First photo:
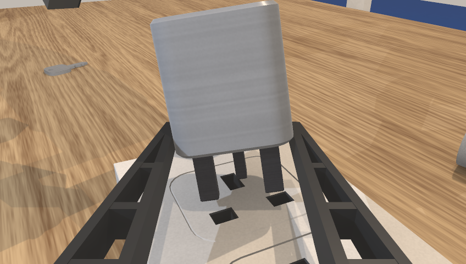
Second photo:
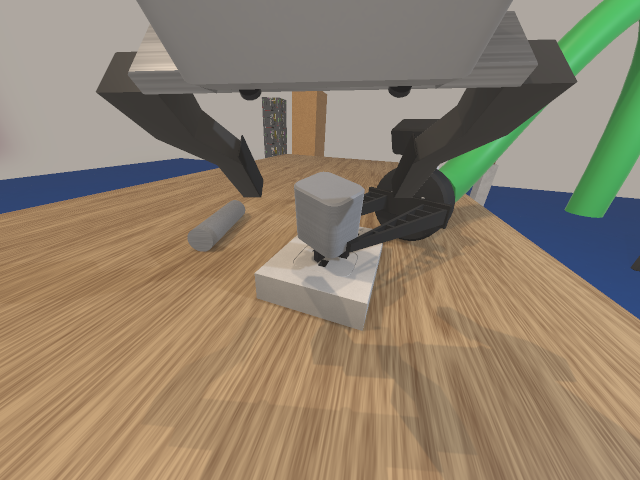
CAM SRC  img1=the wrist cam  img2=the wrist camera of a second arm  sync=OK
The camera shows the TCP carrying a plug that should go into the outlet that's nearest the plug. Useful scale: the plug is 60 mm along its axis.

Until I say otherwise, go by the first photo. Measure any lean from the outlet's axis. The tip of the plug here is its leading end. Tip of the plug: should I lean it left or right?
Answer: Left.
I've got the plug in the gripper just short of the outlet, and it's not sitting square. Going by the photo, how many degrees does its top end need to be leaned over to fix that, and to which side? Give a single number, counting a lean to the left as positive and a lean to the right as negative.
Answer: -9°
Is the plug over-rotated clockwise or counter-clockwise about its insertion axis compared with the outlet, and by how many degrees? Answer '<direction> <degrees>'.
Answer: clockwise 25
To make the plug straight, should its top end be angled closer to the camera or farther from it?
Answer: It should be angled closer to the camera.
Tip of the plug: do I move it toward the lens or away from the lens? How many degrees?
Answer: Away from the lens, 12°
